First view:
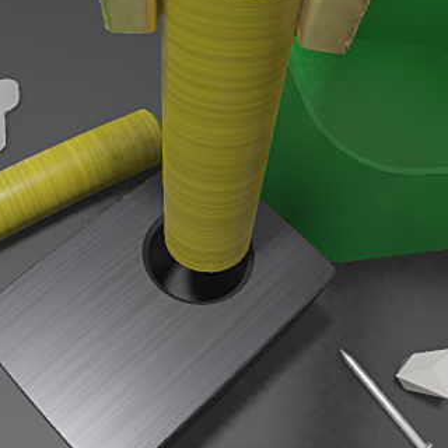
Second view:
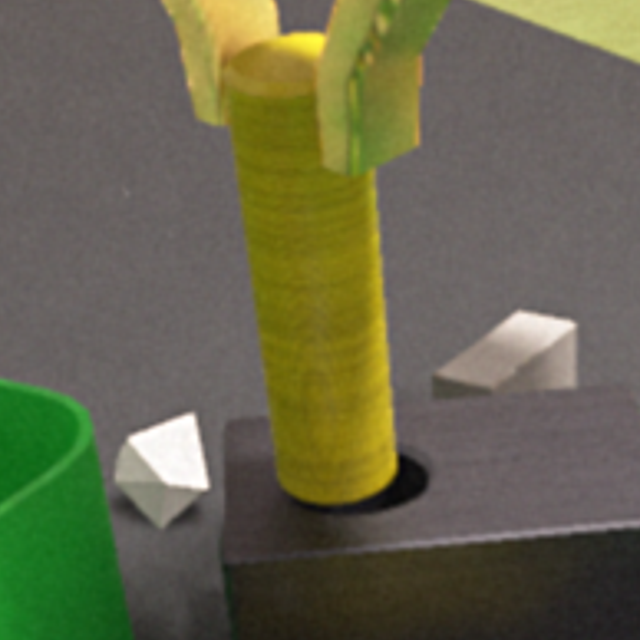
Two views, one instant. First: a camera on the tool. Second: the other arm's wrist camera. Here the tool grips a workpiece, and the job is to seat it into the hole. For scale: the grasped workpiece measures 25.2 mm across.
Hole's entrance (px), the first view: (199, 252)
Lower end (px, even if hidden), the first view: (207, 238)
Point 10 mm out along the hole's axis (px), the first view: (203, 235)
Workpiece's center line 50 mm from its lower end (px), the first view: (219, 112)
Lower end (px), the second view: (337, 474)
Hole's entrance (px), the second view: (358, 475)
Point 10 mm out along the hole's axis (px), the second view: (354, 433)
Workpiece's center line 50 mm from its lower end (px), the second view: (314, 260)
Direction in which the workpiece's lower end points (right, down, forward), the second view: [0.06, 0.75, 0.65]
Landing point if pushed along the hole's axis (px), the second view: (337, 480)
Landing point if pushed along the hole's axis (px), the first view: (206, 241)

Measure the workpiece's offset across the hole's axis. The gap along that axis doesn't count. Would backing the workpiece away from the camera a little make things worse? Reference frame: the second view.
No

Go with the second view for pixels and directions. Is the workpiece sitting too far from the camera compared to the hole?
No

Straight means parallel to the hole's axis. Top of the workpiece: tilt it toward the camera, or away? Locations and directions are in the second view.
Away

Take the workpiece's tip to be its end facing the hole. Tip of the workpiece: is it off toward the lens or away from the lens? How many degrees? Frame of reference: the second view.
Away from the lens, 7°

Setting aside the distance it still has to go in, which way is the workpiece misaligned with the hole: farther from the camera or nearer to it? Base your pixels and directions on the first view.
Farther
